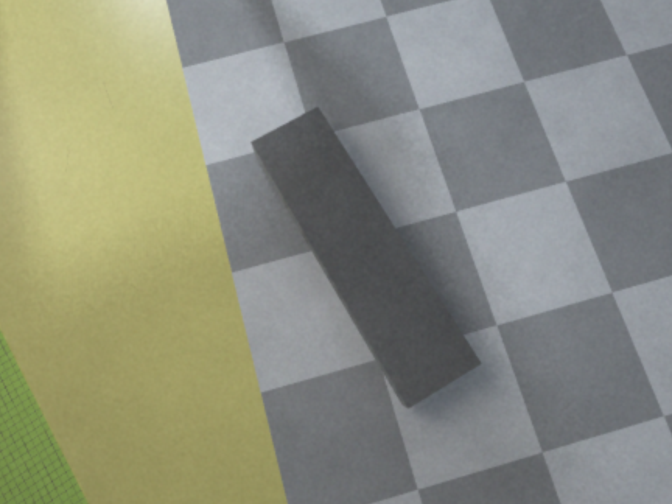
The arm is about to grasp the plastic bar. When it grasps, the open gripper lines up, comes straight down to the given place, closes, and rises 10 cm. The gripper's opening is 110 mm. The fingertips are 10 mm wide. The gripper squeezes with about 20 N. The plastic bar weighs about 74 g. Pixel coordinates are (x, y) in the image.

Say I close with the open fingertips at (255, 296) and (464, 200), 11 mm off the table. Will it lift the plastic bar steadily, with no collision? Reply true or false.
true
